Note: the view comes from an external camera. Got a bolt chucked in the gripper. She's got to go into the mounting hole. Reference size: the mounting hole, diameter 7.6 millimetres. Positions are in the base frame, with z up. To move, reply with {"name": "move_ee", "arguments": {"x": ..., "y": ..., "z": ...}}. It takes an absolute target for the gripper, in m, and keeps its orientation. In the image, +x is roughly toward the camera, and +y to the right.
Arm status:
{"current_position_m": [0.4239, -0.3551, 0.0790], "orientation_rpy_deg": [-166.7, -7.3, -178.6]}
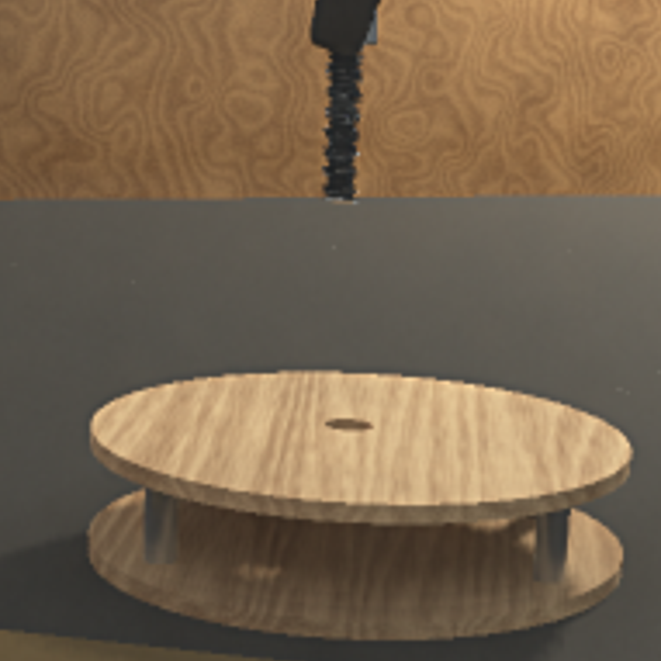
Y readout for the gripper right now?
-0.3551 m
